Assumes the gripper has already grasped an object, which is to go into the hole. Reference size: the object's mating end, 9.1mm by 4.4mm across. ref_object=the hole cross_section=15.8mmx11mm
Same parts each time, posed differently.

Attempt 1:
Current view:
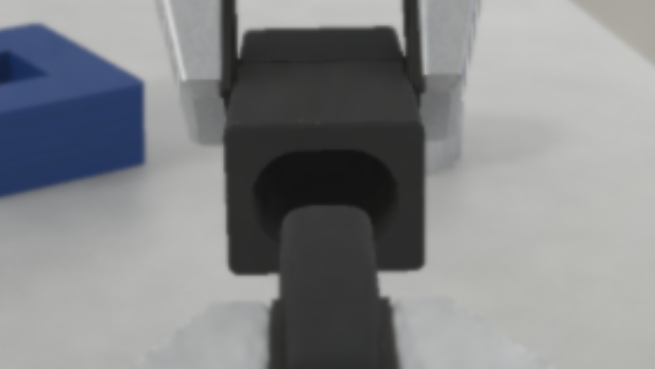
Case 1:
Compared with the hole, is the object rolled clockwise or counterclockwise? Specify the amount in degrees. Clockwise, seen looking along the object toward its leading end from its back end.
0.0°

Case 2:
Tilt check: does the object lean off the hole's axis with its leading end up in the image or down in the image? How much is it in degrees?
0.0°

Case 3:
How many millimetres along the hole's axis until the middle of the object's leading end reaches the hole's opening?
Hard to tell when looking along the axis: probably 2 to 22 mm. A side view would help.

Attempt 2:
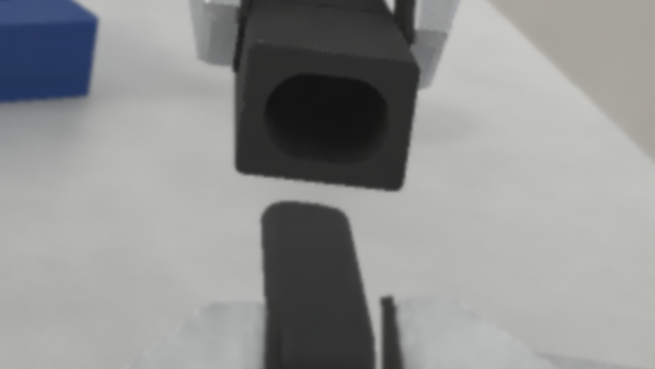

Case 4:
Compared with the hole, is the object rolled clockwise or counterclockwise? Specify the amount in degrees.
0.0°

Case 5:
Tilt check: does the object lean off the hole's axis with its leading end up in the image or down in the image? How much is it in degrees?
0.0°

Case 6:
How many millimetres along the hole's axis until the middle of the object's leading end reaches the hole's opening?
Hard to tell when looking along the axis: probably 34 to 58 mm. A side view would help.

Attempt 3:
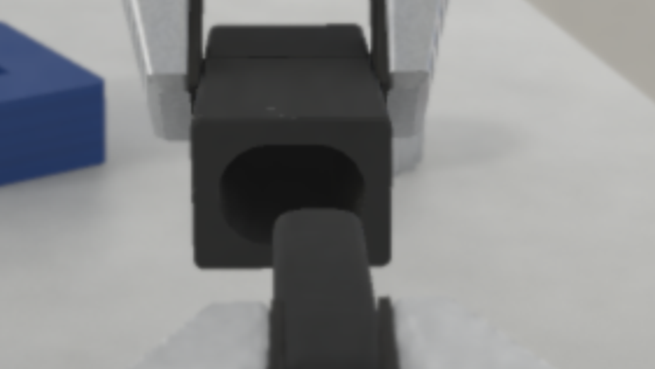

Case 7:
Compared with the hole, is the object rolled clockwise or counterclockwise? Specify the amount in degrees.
0.0°

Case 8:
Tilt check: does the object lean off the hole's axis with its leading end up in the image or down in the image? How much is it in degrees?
0.3° down

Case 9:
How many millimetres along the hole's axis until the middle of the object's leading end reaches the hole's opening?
Hard to tell when looking along the axis: probably 1 to 22 mm. A side view would help.

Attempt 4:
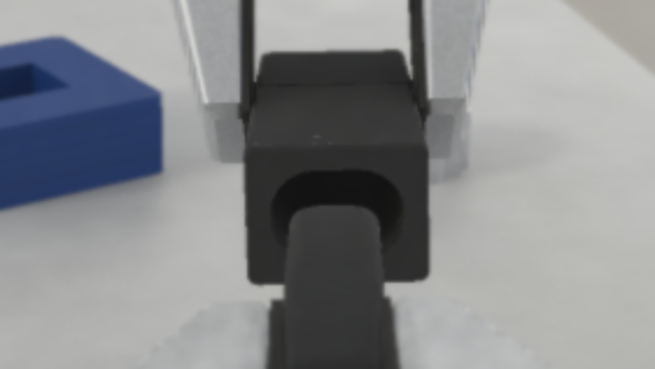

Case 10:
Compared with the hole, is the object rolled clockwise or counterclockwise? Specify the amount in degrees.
0.0°

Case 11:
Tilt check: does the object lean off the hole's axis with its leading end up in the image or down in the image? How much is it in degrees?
0.0°

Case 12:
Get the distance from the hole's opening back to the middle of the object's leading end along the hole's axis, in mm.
22.8

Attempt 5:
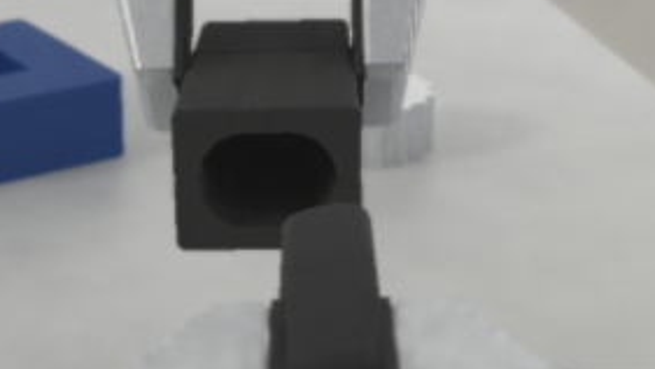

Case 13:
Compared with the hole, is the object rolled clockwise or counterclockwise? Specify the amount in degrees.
9.7° counterclockwise

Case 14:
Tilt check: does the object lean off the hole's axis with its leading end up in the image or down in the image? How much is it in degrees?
0.0°

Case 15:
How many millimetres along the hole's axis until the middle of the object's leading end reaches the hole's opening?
Hard to tell when looking along the axis: probably 14 to 36 mm. A side view would help.

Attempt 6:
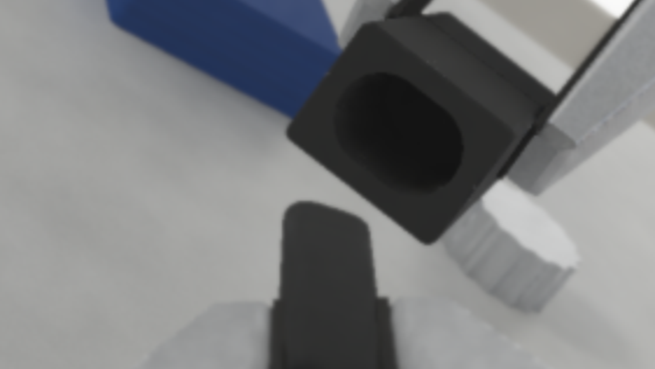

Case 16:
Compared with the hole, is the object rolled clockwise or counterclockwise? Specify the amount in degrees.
18.3° counterclockwise

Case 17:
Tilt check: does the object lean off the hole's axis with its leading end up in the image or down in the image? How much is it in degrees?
7.8° up

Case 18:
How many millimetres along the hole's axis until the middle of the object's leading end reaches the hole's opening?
Hard to tell when looking along the axis: probably 14 to 36 mm. A side view would help.
